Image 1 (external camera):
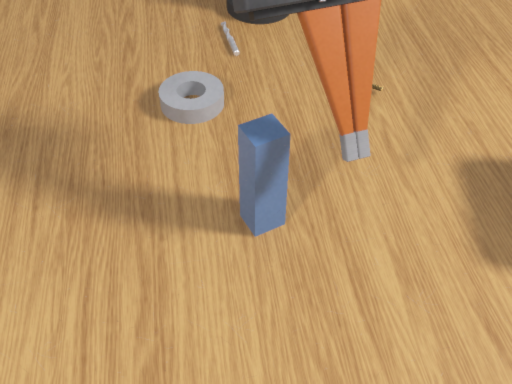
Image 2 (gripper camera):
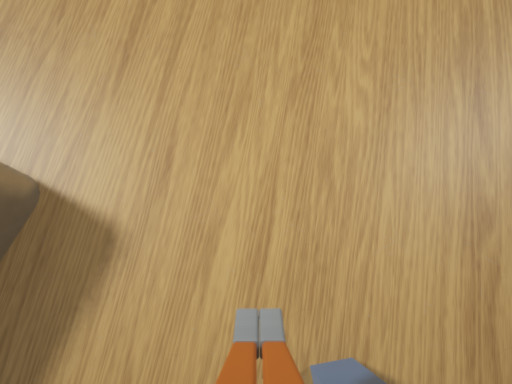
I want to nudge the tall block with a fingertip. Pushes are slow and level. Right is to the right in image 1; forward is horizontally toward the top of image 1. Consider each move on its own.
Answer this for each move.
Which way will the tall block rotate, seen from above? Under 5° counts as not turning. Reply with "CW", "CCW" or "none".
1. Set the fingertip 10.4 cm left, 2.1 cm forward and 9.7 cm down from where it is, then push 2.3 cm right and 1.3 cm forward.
CW
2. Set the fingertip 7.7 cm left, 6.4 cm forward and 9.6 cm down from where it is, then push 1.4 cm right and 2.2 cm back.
CW
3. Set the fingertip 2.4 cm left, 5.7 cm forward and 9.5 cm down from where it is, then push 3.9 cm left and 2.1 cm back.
none
